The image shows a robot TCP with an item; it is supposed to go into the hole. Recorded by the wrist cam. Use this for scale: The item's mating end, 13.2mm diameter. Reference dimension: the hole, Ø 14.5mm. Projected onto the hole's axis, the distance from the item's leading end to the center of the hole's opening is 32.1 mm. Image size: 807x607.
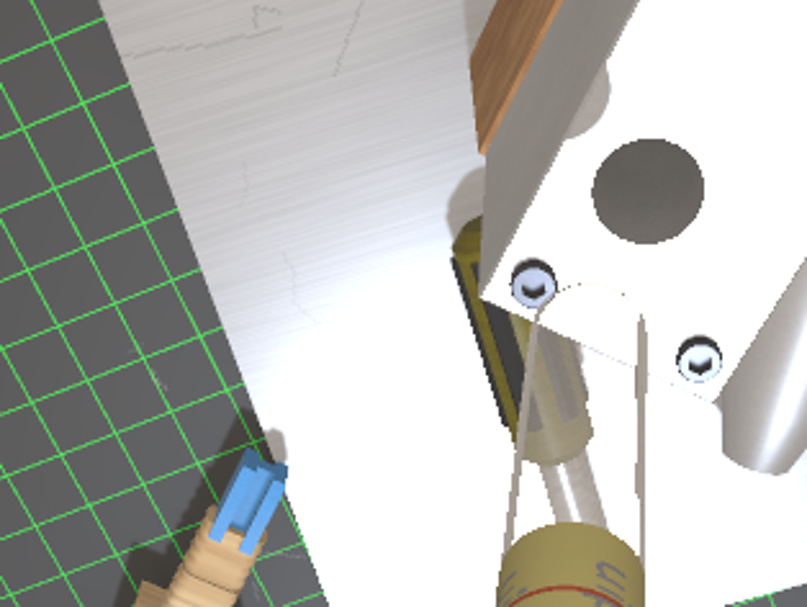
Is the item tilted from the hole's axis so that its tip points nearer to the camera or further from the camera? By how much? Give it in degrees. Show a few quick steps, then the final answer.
If it were straight, the item would be seen about 27° from end-on
It's seen about 27° from end-on
Its tail end leans 27 - 27 = 0°
So: 0°

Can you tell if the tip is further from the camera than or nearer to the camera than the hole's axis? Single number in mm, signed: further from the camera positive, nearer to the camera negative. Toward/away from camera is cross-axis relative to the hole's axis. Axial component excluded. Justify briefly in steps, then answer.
Tip at x=588, y=332, hole at x=648, y=192
Gap along the axis ≈ 32.1 mm
Pushed straight in, it lands at x=582, y=218
Its miss has a component of 18.9 px further from the camera
Scale that way ≈ 7.32 px/mm
Offset = 18.9 / 7.32 = 2.6 mm
So: 2.6

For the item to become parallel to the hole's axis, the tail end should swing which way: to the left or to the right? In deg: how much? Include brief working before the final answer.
Tip at x=588, y=332
50 mm back along its center line: x=571, y=581
If it were straight, that would be at x=603, y=583
The difference has a component of 31.2 px to the left
At about 11.11 px/mm, that's 31.2 / 11.11 = 2.8 mm
Its tail end leans asin(2.8 / 50) = 3° that way, so its tip points to the right
So: Right, 3°

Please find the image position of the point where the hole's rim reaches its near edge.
x=643, y=138

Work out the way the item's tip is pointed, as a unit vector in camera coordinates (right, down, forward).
[0.08, -0.54, 0.84]

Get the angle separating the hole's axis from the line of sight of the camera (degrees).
23°
